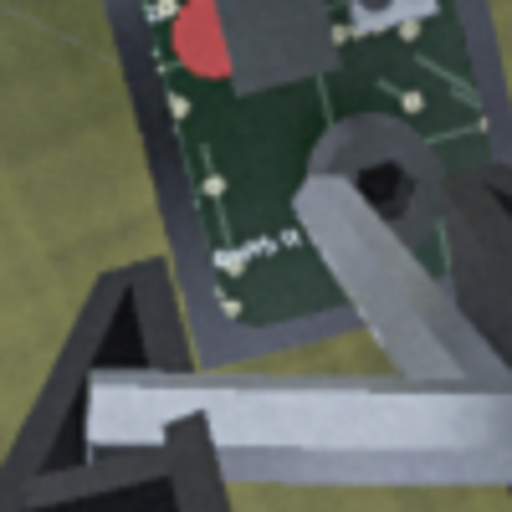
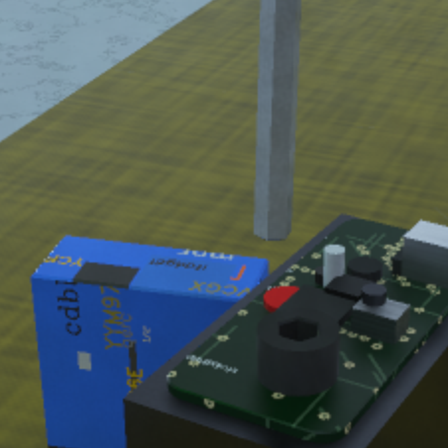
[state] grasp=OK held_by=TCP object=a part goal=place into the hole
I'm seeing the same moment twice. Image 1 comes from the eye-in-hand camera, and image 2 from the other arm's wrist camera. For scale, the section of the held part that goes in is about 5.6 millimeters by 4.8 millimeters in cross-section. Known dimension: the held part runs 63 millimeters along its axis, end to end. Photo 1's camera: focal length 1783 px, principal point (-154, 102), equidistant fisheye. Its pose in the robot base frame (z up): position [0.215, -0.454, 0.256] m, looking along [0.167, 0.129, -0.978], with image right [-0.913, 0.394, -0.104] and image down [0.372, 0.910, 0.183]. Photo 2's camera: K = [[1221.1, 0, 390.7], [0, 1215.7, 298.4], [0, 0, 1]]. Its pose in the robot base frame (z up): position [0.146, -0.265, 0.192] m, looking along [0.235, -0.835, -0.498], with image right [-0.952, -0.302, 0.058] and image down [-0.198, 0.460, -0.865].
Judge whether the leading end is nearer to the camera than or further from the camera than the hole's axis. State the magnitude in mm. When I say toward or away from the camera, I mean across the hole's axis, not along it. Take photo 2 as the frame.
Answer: further, 6.8 mm
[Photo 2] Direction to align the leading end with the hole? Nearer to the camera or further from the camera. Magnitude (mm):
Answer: nearer, 6.8 mm
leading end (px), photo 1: (324, 203)
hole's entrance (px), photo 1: (384, 194)
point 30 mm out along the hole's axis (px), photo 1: (457, 287)
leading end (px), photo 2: (272, 234)
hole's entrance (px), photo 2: (298, 328)
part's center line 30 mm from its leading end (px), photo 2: (280, 31)
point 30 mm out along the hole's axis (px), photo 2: (303, 137)
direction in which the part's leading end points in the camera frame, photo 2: [-0.08, 0.88, 0.46]
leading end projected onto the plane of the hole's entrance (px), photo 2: (271, 305)
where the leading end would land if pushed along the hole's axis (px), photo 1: (303, 171)
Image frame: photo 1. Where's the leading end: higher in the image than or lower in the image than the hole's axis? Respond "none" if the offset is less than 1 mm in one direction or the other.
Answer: higher
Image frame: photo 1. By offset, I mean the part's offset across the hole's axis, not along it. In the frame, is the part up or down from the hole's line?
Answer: It's up from the line in the frame.
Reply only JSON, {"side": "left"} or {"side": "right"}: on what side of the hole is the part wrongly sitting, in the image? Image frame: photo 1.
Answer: {"side": "left"}
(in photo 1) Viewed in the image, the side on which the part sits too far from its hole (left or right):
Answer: Left
